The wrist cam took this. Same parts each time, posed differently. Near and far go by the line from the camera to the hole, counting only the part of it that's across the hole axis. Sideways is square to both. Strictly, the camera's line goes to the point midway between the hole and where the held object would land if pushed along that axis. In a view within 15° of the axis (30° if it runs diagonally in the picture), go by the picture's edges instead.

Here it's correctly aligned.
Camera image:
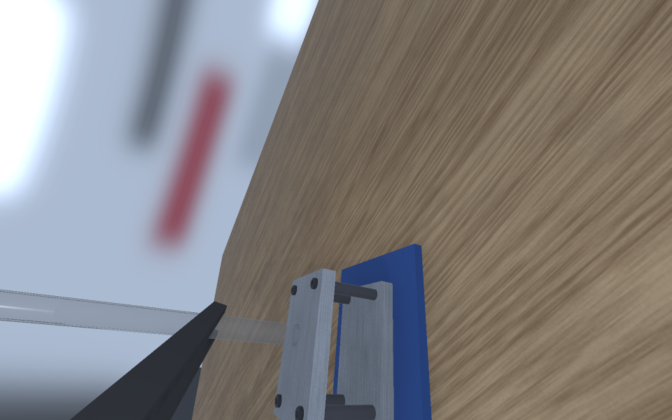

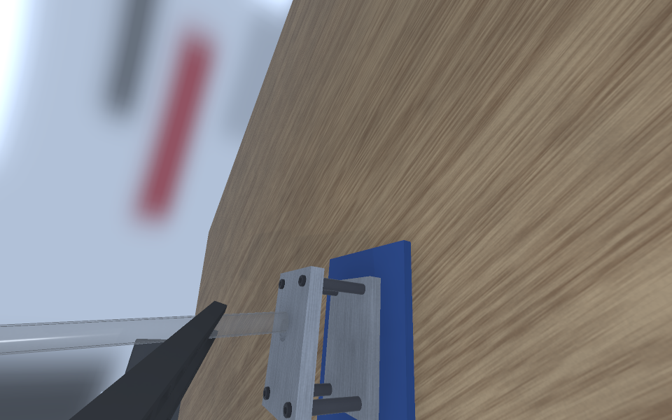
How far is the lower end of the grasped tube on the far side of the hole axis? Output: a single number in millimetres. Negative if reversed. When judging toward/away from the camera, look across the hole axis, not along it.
-3.1
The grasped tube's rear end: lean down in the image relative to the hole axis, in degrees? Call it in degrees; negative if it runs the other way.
6.5
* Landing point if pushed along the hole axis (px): [287, 321]

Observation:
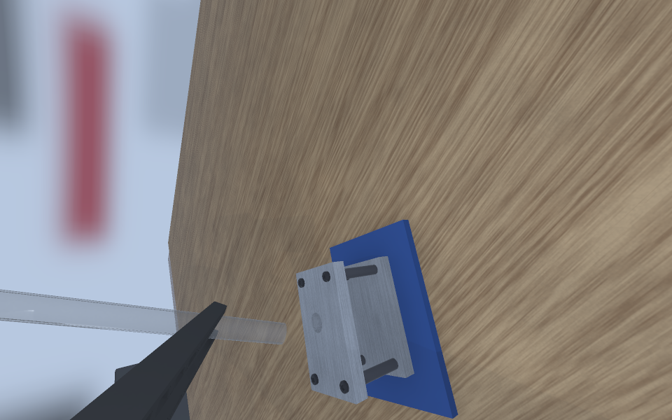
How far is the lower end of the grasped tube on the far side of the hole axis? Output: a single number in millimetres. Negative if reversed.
-4.1
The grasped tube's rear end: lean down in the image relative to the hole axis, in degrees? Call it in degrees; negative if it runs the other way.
-18.5
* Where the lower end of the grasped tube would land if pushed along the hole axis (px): [321, 323]

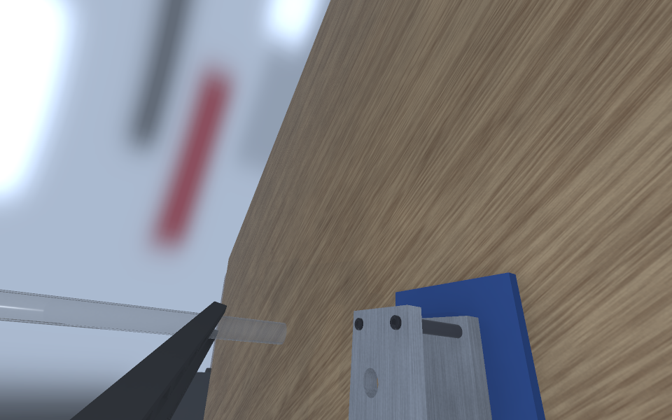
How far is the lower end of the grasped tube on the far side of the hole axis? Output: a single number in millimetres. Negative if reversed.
26.6
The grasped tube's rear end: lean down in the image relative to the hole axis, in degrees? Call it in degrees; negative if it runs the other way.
0.0
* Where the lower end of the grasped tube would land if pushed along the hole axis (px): [336, 339]

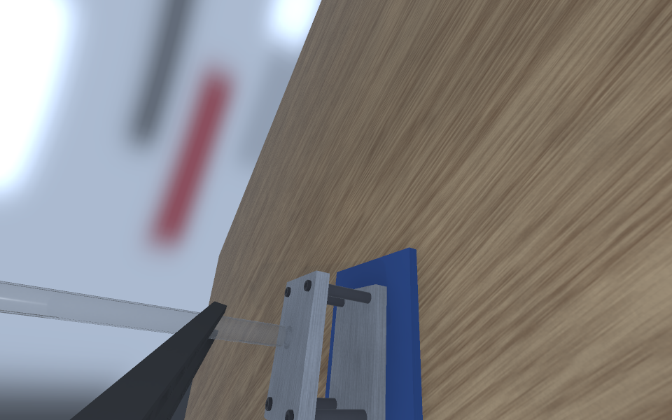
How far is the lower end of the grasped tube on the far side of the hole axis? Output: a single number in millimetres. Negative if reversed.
0.0
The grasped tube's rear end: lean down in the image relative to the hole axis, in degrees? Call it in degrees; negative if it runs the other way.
-1.1
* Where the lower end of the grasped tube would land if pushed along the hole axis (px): [288, 337]
